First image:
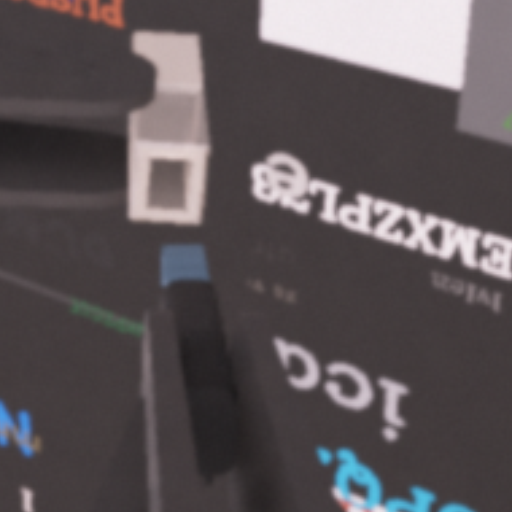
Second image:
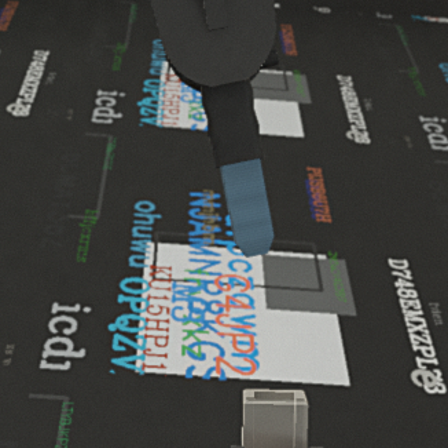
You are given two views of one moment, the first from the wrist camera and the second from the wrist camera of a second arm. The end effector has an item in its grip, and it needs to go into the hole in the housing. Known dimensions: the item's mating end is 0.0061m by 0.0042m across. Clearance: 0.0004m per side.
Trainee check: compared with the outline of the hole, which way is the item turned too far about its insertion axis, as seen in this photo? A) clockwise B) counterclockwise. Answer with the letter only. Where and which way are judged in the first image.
B
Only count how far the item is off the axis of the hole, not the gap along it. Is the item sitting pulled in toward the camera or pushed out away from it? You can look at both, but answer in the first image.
Pulled in toward the camera, 3.4 mm.
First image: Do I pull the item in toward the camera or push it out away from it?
Push it out away from the camera, 3.4 mm.
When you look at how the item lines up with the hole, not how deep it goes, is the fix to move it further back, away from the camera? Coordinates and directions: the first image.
Yes
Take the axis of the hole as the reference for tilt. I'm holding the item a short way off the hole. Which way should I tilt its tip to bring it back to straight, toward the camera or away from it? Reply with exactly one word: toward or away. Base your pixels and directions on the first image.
toward
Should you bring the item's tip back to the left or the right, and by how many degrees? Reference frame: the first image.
The right, 2°
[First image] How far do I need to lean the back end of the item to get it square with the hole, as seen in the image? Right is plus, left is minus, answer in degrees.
-2°
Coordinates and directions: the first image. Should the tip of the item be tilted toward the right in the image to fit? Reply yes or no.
yes
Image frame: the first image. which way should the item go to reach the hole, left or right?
left
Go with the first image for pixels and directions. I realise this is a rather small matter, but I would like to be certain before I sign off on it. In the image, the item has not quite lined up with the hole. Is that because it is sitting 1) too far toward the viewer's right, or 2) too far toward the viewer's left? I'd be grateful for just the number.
1
